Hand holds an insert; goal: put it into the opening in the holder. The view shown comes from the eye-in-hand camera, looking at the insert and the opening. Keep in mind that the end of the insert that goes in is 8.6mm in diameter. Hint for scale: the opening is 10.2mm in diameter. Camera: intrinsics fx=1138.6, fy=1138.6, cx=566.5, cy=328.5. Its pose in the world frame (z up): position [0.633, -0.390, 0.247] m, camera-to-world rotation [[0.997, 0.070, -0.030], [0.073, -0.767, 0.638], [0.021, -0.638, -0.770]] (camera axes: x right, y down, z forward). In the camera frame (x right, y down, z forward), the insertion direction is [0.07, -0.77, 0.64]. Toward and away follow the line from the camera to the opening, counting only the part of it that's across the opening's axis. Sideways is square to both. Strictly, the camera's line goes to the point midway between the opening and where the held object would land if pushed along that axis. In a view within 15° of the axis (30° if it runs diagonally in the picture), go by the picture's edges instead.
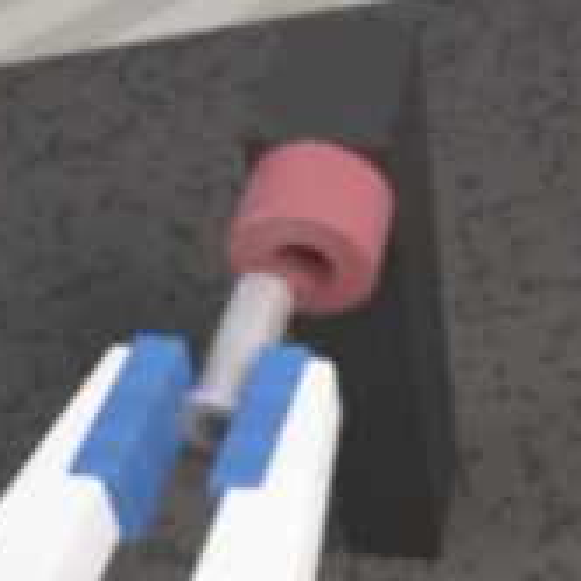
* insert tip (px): [266, 292]
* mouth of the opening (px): [301, 266]
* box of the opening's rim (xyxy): [268, 242, 335, 288]
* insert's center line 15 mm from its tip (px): [237, 368]
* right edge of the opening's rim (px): [334, 276]
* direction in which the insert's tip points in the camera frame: [0.11, -0.75, 0.65]
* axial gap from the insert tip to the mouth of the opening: 0.0024 m
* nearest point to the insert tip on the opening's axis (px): [298, 277]
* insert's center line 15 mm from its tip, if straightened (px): [240, 370]
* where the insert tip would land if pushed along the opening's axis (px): [269, 281]

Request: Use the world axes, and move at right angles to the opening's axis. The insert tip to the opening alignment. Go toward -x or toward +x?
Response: +x

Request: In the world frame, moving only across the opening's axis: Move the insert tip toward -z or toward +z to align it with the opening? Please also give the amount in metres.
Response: 0.0039 m +z

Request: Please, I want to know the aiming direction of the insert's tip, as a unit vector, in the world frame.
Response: [0.03, 1.00, -0.02]

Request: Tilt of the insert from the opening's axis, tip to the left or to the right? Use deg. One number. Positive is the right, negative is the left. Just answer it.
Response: 2

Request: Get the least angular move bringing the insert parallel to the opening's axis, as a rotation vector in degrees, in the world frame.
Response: [1, 0, 2]

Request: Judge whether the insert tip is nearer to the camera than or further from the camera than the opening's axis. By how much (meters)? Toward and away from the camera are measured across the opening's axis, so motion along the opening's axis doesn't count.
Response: 0.0056 m further
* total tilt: 2°
